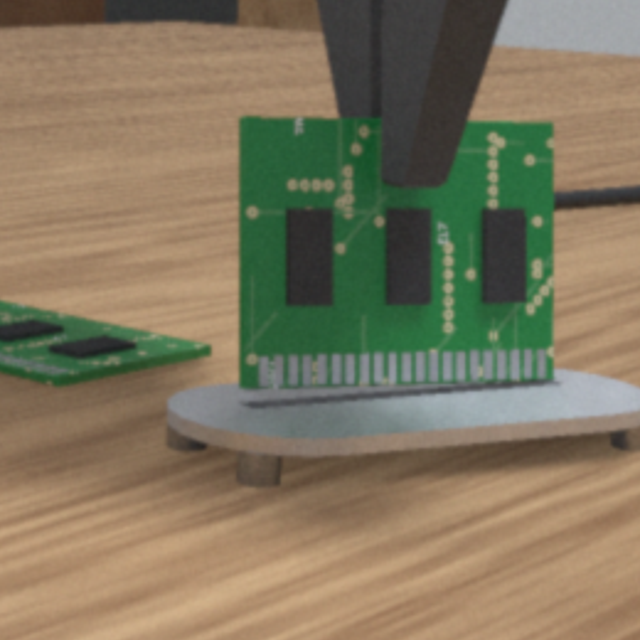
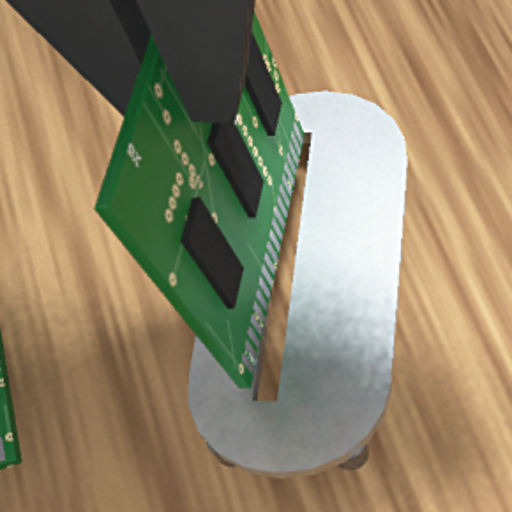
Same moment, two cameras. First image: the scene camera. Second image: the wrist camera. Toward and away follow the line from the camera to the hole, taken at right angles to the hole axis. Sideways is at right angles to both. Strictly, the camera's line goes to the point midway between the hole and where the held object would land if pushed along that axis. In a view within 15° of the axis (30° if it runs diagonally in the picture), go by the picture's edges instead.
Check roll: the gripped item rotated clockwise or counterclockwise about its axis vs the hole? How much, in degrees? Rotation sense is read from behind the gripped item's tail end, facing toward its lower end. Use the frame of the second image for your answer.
clockwise, 3 degrees

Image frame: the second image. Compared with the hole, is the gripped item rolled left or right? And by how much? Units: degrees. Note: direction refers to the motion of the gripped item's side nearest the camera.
left, 3 degrees

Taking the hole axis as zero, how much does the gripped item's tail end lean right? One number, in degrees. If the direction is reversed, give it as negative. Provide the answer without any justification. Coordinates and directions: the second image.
-6

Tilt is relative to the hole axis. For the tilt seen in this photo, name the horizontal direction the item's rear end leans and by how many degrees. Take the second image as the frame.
Left, 6°

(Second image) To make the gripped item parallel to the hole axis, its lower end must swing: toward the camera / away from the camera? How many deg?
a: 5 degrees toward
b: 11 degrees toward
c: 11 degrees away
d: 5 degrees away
d

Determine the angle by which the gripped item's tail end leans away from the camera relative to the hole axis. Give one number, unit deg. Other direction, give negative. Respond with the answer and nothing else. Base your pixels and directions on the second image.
+5

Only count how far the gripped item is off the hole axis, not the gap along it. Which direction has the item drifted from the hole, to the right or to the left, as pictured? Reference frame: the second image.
It has drifted to the left.
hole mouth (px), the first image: [405, 393]
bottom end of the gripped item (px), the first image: [400, 384]
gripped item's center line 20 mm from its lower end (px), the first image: [400, 223]
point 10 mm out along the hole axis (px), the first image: [410, 313]
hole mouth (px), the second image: [284, 257]
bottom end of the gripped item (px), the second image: [274, 253]
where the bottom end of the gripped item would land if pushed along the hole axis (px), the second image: [276, 256]
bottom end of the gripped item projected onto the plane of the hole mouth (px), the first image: [400, 391]
